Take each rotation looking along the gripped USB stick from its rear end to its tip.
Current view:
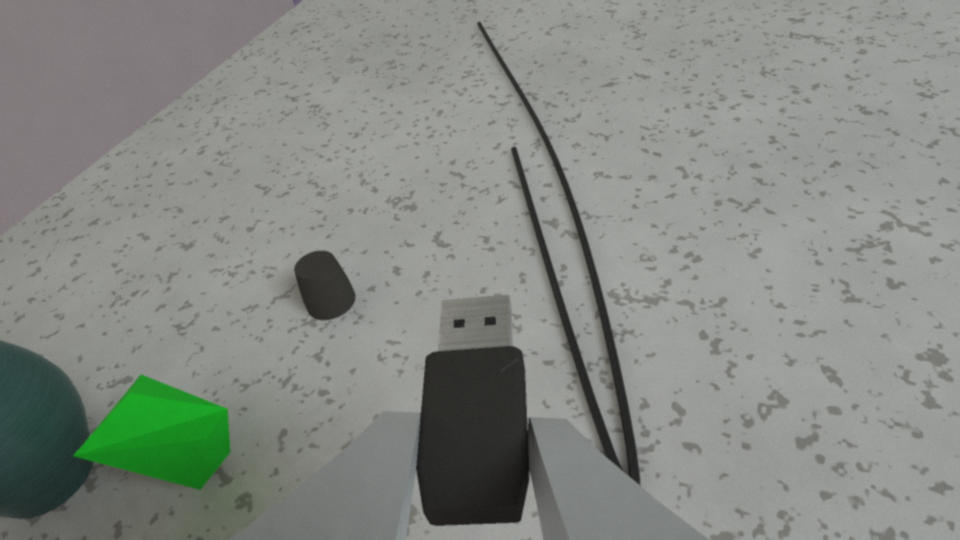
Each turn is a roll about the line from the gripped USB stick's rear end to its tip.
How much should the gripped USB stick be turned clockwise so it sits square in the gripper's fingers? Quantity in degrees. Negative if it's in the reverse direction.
12
